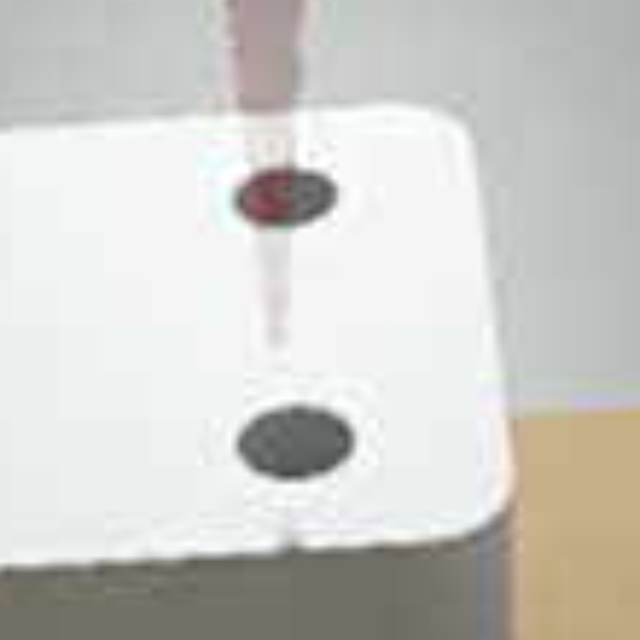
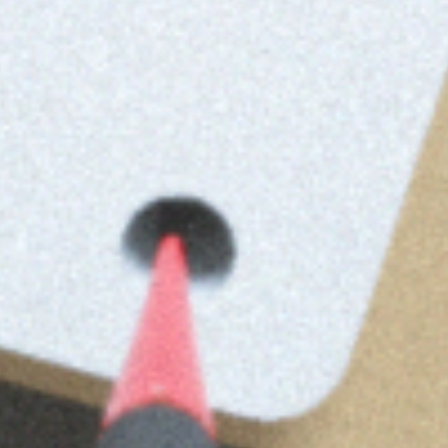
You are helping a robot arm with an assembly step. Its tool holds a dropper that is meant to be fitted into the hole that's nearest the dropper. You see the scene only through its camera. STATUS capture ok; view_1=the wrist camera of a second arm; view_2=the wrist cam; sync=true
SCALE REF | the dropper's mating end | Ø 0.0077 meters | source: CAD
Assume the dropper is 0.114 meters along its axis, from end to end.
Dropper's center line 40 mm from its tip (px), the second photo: (159, 414)
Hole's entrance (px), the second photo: (178, 251)
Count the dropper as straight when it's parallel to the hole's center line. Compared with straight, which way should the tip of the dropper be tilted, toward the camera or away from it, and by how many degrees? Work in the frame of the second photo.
Toward the camera, 2°
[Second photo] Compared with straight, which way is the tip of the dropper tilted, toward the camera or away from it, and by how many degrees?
Away from the camera, 2°
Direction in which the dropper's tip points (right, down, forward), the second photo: [0.08, -0.44, 0.89]
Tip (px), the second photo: (171, 247)
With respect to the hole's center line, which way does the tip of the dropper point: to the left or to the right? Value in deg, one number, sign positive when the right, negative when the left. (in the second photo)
-2
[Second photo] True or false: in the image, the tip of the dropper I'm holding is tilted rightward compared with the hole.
False
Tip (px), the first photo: (277, 342)
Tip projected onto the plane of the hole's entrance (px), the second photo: (176, 218)
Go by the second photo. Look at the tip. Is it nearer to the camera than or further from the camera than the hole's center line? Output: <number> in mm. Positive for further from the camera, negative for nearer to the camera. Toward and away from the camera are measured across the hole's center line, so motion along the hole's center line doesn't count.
-2.6
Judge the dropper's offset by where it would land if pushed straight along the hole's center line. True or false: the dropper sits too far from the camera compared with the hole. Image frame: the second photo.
False
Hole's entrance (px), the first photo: (295, 442)
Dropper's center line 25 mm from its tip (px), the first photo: (266, 49)
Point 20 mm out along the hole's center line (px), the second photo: (161, 334)
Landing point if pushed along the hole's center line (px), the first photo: (283, 421)
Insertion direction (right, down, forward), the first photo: [0.06, 0.83, 0.56]
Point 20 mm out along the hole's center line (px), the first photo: (279, 224)
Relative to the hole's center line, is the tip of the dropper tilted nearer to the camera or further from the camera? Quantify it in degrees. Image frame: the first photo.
Nearer, 3 deg
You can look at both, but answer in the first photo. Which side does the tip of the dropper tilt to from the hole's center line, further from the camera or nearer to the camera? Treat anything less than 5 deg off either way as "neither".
neither
